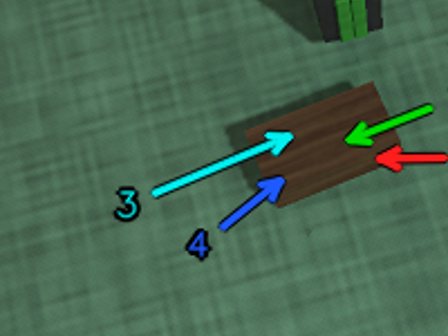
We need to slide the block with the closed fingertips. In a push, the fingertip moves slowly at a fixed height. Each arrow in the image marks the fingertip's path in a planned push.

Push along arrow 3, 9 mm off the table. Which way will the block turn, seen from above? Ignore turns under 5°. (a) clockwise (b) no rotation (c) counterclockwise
a
